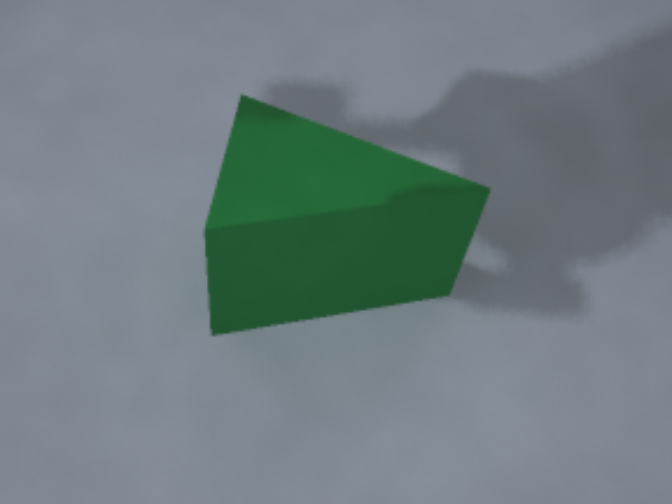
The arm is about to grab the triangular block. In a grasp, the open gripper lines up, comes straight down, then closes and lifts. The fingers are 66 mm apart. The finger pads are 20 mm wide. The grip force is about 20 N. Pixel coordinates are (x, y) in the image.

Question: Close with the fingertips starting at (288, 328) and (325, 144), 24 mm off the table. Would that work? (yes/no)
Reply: yes
